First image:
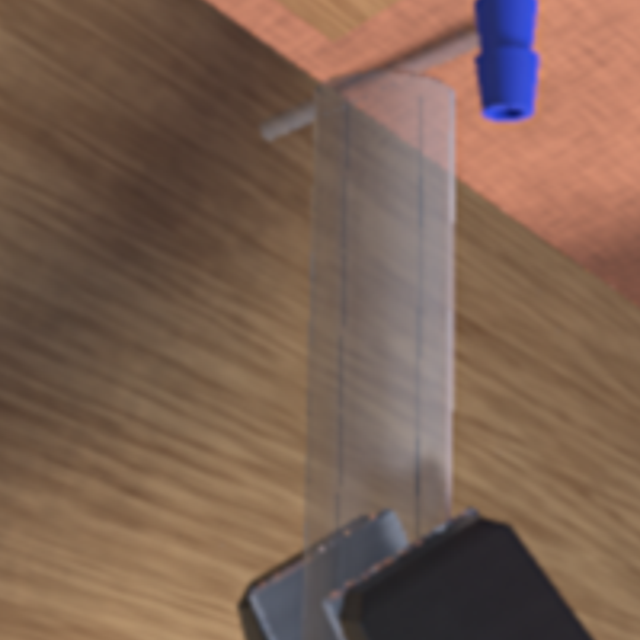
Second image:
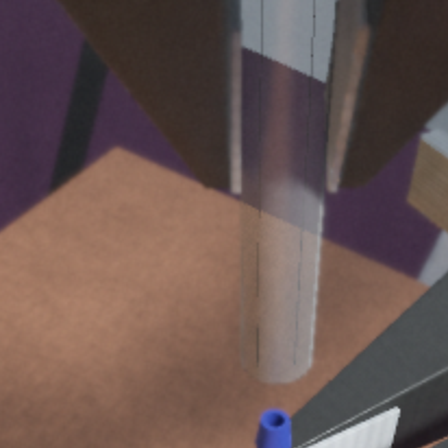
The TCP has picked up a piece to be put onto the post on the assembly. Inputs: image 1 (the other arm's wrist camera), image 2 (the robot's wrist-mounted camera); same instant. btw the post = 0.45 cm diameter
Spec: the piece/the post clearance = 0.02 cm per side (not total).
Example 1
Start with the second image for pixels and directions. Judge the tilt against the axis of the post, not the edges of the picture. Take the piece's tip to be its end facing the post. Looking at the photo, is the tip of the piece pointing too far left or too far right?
It's pointing too far right.
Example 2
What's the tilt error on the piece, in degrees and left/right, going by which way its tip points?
2° right
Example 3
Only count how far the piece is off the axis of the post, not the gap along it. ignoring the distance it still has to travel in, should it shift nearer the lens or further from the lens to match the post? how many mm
nearer the lens, 10 mm
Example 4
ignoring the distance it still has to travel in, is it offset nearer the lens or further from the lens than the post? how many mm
further from the lens, 10 mm
